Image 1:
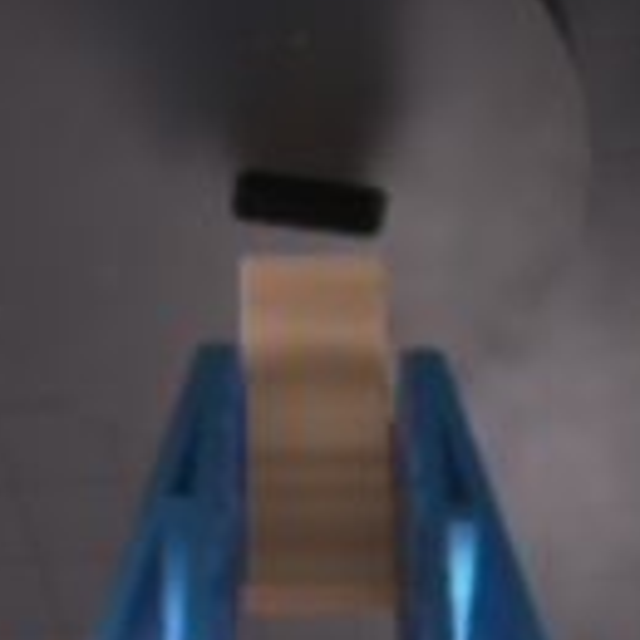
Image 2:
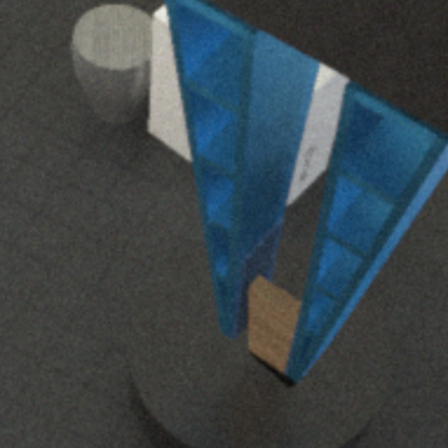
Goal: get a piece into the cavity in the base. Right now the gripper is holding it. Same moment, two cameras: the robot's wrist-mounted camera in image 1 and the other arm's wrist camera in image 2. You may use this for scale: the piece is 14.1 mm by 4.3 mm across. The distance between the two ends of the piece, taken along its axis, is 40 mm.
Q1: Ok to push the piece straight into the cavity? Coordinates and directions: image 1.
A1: Not yet. Tilt the piece's rear end 11° towards the camera, pivoting on its tip. Turn it 8° clockwise, as seen from its rear end. Shift the piece 3 mm towards the camera. Then guide it straight in.
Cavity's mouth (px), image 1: [309, 204]
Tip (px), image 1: [312, 269]
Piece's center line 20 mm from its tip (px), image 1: [316, 422]
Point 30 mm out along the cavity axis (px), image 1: [315, 388]
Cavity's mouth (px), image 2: [276, 362]
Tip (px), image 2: [274, 357]
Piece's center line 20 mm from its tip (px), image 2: [276, 330]
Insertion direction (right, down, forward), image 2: [-0.05, 0.43, 0.90]
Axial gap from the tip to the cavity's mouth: 8 mm
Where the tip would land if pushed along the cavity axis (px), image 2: [270, 370]
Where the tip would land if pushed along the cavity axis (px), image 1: [310, 227]
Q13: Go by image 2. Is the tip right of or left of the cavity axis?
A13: Left
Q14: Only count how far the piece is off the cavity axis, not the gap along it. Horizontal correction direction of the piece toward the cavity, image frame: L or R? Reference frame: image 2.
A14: R
